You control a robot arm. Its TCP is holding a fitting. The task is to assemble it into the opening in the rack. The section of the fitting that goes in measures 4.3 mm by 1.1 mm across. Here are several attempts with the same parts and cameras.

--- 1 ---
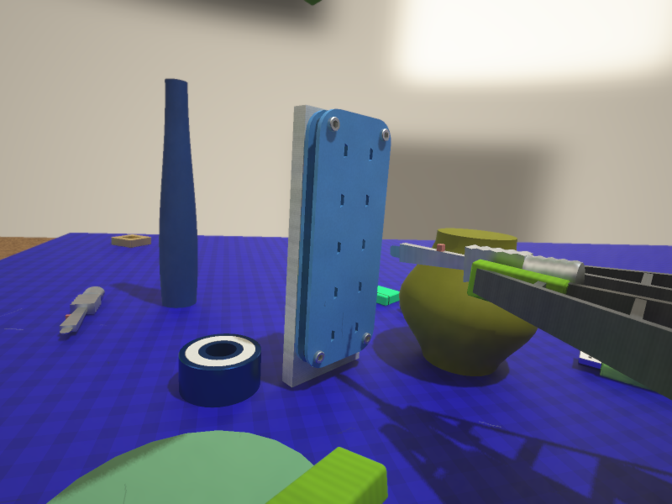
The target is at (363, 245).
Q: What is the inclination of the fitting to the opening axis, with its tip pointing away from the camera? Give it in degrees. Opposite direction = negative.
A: 5
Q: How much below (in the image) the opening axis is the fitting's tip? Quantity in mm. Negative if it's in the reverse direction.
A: -0.3
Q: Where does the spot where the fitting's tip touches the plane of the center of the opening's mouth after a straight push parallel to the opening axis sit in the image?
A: (365, 244)
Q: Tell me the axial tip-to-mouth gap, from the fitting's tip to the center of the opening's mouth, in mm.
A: 12.7 mm

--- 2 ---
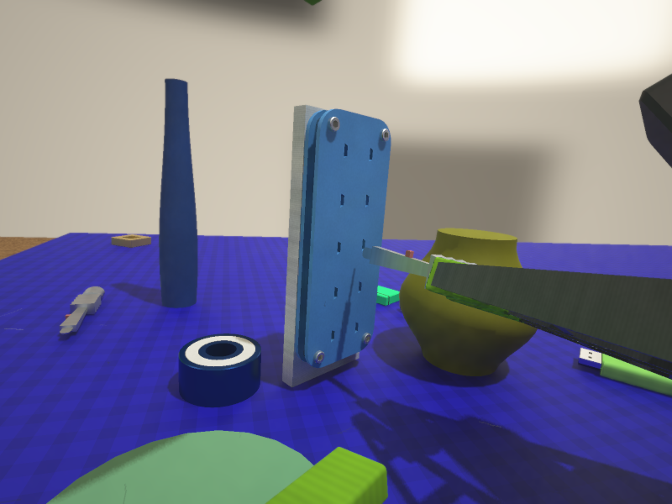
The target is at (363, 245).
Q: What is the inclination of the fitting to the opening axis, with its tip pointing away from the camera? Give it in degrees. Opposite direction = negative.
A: 4
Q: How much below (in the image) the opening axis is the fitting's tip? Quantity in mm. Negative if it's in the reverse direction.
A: 2.7
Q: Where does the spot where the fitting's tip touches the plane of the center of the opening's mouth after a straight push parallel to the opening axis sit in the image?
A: (357, 250)
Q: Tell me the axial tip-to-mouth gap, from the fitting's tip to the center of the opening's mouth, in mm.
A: 3.1 mm

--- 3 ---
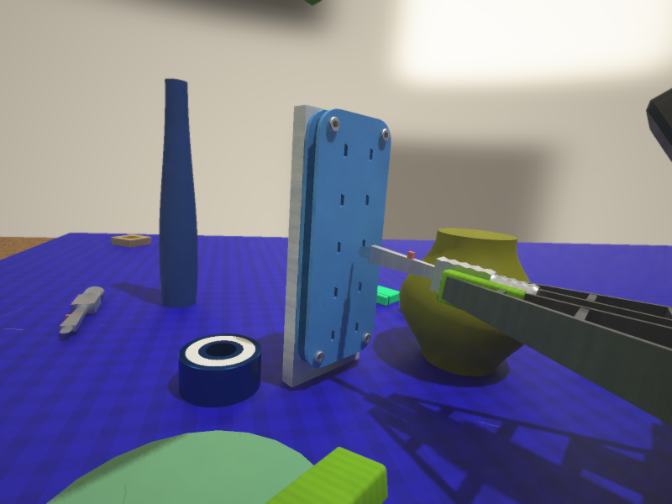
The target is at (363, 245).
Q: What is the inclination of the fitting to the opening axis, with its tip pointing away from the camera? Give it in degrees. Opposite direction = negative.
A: -7
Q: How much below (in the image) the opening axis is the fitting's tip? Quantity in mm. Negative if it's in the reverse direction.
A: 2.4
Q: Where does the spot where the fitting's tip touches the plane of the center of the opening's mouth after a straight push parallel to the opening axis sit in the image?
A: (355, 249)
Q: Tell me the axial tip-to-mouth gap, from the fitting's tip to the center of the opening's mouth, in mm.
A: 2.3 mm

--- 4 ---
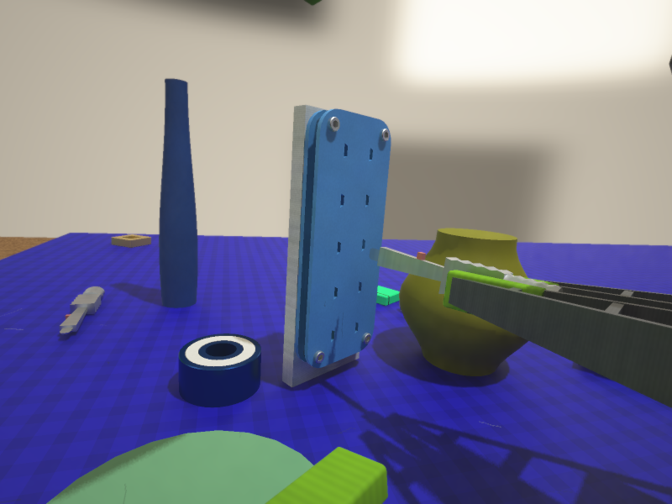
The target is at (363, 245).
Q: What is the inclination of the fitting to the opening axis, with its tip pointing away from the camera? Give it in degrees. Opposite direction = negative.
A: 3
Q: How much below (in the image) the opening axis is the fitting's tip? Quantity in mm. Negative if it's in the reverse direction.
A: 2.4
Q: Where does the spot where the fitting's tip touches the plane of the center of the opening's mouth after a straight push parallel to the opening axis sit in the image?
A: (349, 248)
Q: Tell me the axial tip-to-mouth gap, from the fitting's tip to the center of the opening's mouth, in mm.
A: 10.3 mm
